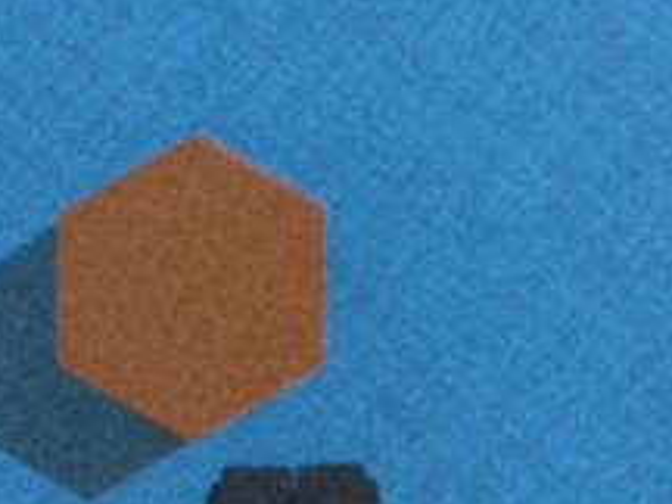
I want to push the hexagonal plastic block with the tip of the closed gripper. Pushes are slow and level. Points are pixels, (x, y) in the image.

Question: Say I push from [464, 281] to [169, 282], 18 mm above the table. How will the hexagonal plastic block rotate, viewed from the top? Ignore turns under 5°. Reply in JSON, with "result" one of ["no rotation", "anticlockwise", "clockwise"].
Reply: {"result": "no rotation"}

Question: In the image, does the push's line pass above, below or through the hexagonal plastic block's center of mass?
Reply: Through it

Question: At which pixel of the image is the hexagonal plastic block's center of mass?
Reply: [197, 279]
